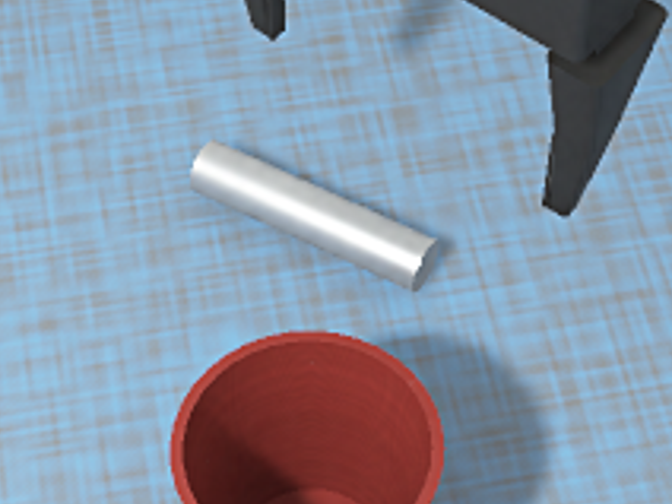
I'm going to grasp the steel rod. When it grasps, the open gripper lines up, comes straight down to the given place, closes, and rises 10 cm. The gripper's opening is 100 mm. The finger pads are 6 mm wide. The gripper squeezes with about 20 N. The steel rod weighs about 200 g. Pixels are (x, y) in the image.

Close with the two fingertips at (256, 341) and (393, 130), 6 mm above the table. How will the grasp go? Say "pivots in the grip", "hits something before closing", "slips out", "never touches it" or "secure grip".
secure grip
